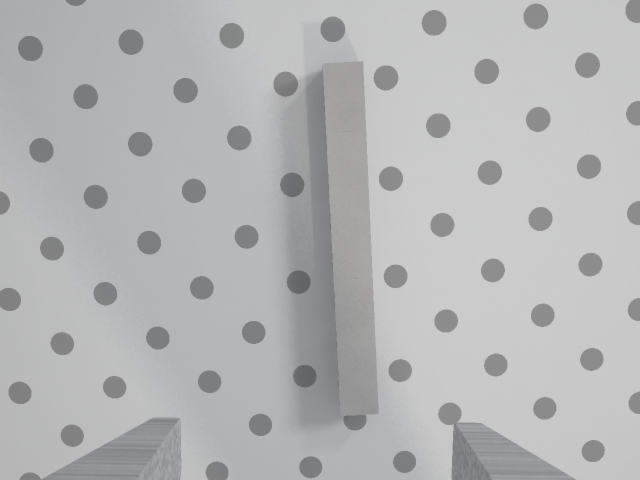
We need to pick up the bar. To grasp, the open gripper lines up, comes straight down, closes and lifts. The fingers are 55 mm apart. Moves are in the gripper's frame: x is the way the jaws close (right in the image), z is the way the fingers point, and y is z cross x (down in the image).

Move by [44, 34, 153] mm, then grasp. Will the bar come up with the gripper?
No

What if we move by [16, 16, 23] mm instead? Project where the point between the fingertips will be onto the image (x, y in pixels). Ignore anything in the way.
[380, 473]

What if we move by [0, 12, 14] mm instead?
[316, 473]
